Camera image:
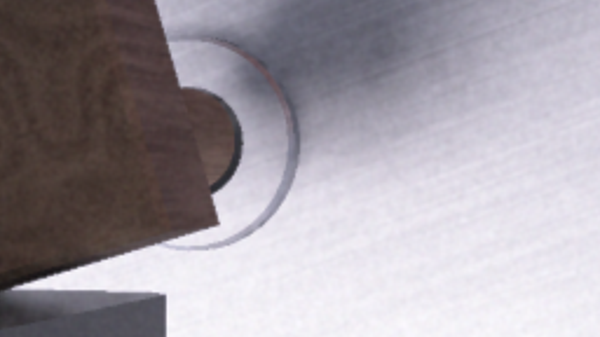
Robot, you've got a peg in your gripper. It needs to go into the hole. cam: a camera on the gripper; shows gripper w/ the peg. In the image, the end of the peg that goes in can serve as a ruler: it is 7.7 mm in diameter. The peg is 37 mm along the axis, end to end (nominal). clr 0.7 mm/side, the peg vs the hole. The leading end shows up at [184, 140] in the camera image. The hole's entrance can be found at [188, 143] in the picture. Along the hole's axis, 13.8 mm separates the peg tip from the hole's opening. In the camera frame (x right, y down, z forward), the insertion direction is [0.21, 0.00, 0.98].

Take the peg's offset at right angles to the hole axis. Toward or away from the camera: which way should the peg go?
Away from the camera

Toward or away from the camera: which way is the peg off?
Toward the camera

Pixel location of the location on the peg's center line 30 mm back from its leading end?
[39, 133]

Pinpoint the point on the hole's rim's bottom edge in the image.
[185, 200]

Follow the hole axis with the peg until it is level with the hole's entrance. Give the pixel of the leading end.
[234, 142]

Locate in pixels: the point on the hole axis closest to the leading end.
[134, 141]

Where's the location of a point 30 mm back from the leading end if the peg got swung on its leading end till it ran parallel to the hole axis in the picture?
[33, 133]
